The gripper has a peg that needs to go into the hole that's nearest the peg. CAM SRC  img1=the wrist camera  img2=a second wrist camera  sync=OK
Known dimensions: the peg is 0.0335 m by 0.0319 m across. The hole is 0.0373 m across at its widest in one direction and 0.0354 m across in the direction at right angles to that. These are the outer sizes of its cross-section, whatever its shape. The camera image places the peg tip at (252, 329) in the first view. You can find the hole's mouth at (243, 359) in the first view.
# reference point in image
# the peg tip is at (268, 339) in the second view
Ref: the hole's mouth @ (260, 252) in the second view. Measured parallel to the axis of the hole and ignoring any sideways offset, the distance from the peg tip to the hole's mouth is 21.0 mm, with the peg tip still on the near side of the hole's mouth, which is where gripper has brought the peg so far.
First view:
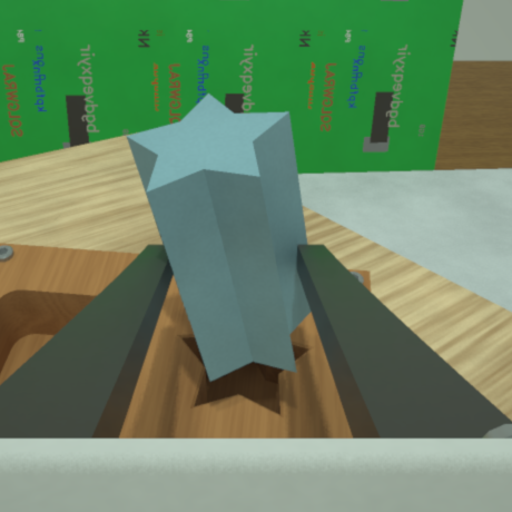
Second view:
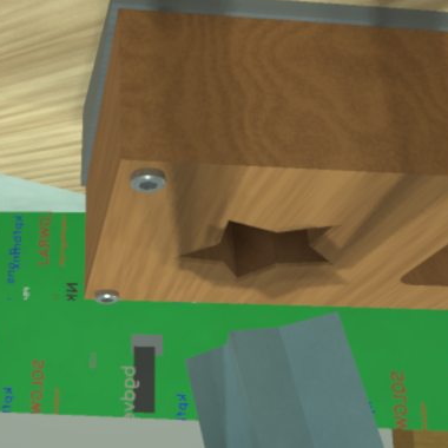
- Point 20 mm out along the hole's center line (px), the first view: (243, 313)
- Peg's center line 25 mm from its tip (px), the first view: (235, 260)
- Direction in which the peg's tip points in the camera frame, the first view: [0.17, 0.75, 0.64]
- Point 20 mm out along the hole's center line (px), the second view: (272, 341)
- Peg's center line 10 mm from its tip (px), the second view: (282, 390)
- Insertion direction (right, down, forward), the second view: [0.00, -0.86, 0.52]
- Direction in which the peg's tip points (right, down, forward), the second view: [-0.17, -0.85, 0.49]
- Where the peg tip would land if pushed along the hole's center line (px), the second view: (256, 242)
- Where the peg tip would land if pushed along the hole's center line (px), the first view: (251, 377)
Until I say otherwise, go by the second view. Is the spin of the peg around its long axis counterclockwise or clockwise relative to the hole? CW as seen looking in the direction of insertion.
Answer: Counterclockwise
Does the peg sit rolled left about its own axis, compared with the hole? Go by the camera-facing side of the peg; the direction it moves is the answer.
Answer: Yes
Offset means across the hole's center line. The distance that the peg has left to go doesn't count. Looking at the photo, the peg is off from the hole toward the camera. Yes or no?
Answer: Yes
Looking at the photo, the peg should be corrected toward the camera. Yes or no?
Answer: No
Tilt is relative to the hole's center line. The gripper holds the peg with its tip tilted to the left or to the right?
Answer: The tip is tilted to the left.
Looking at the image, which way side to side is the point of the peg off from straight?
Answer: Left
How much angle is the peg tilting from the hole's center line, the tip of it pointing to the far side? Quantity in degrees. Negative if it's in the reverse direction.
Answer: -3.3
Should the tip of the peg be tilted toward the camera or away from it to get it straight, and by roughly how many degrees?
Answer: Away from the camera, 3.3°
